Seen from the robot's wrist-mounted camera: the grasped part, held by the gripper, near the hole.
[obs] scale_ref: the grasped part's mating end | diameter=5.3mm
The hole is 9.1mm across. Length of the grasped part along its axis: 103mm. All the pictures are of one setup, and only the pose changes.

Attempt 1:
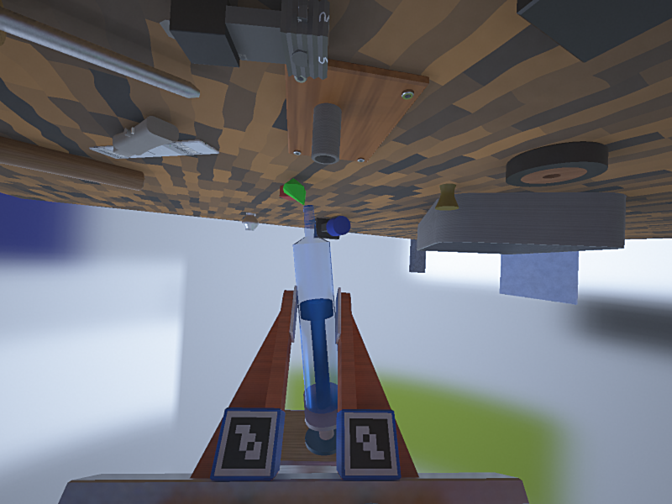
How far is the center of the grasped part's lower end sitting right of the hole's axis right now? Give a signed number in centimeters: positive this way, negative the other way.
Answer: -0.62
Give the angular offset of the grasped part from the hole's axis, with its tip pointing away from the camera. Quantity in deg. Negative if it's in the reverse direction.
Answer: -2.7

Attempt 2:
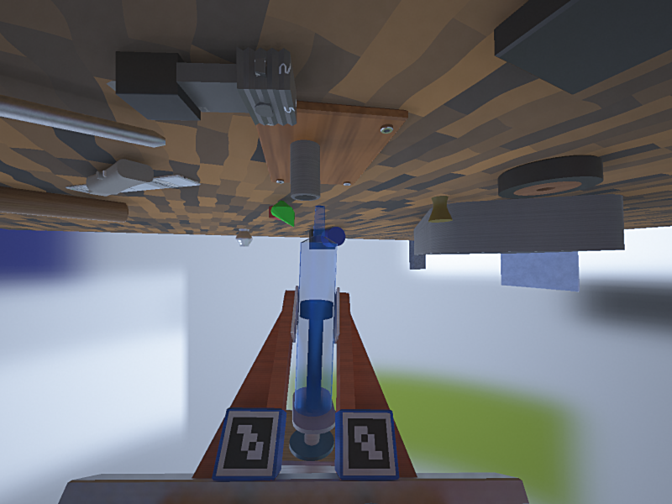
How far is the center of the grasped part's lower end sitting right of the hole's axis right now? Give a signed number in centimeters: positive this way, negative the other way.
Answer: 0.61
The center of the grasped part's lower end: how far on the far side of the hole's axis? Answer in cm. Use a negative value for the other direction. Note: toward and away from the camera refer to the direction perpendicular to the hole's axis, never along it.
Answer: 0.67
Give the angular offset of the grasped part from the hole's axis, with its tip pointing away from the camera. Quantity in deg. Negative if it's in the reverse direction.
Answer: -0.8

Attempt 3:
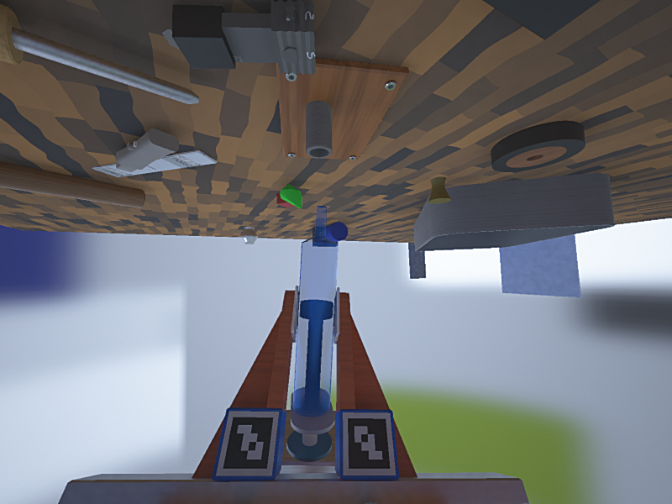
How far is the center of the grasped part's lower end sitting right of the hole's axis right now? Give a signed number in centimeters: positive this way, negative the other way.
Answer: 0.06
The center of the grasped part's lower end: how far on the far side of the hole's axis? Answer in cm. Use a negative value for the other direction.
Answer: -0.38
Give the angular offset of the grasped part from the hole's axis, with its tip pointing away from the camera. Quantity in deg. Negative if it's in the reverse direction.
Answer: -3.3

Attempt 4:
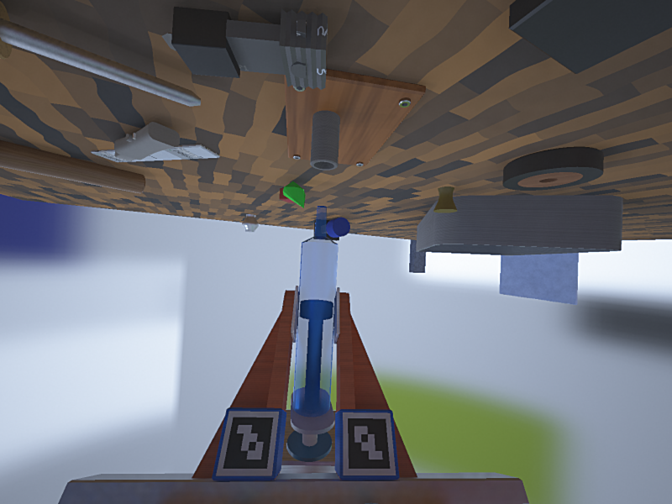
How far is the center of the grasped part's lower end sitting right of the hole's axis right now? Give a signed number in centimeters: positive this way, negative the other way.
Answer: 0.00
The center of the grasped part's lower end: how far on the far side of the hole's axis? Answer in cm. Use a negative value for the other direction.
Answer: 0.00
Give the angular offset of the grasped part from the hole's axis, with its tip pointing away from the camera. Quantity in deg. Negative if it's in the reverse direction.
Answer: 0.0

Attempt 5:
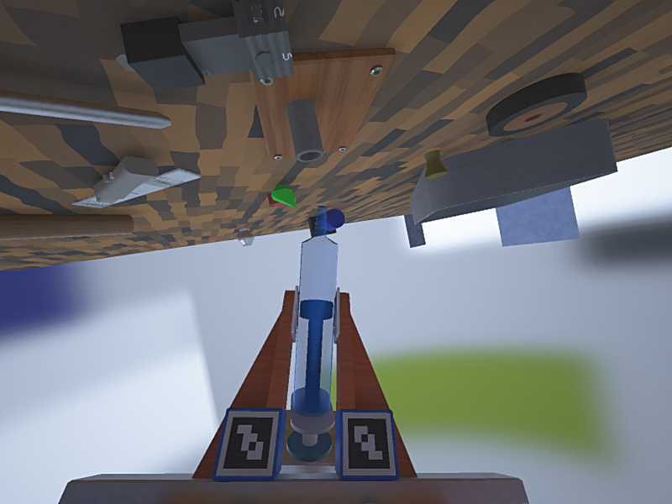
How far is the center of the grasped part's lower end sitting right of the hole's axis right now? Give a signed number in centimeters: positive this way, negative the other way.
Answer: 0.08
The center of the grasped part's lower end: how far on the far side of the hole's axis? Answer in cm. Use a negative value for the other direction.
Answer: 0.28
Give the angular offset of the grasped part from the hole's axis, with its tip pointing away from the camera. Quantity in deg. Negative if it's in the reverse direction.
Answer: 1.1

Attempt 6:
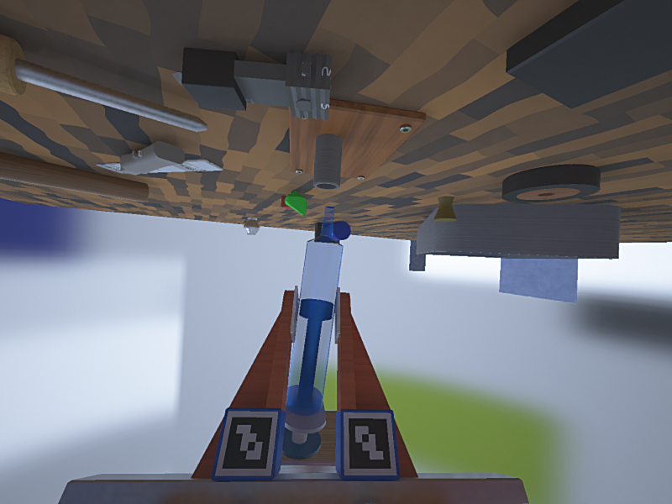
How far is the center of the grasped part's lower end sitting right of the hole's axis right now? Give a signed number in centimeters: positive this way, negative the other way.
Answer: 0.20
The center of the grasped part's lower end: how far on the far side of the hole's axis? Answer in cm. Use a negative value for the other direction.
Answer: -0.37
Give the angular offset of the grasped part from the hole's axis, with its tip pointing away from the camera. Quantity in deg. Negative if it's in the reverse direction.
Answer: -0.3

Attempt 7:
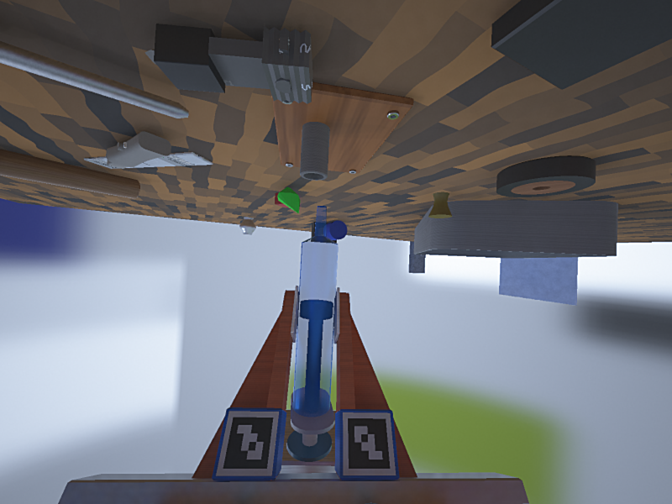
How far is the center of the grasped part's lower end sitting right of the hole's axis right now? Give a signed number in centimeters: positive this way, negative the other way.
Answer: 0.43
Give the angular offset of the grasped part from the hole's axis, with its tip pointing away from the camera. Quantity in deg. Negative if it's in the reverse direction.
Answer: 0.0

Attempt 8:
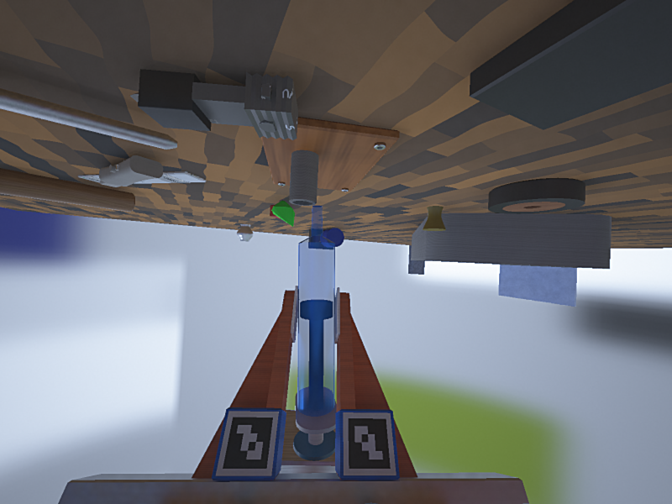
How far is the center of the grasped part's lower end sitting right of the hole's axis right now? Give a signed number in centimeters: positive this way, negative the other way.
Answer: 0.64
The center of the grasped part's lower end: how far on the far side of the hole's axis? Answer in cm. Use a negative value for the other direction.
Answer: -0.22
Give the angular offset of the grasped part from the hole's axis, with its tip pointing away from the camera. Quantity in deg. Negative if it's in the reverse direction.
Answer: -0.4
